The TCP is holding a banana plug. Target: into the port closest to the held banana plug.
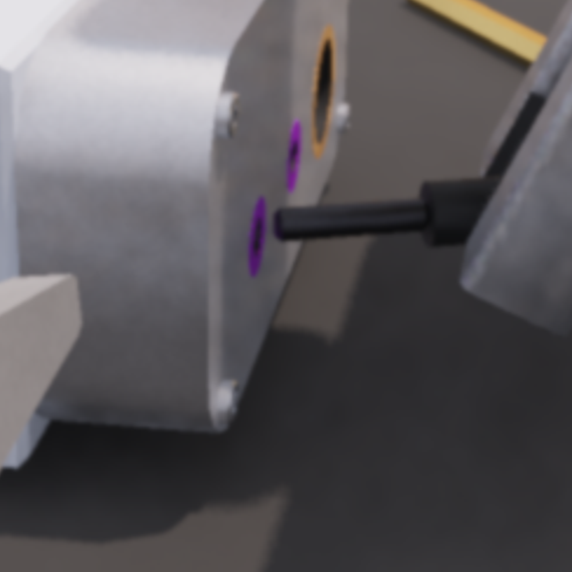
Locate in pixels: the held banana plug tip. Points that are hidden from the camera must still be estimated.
[274, 225]
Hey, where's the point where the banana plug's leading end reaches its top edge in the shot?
[273, 213]
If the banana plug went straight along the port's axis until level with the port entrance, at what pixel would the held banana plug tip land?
[256, 223]
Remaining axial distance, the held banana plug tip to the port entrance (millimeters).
2.1 mm
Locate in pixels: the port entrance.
[257, 236]
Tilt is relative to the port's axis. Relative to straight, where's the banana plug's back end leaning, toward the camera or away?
It's leaning away from the camera.
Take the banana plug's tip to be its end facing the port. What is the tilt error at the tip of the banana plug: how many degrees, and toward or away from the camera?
19° toward the camera
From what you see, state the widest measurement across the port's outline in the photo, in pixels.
40
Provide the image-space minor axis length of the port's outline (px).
7
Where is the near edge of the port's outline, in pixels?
[253, 236]
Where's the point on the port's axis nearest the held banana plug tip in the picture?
[275, 238]
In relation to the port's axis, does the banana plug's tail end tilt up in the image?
Yes
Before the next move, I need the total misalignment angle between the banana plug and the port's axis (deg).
20
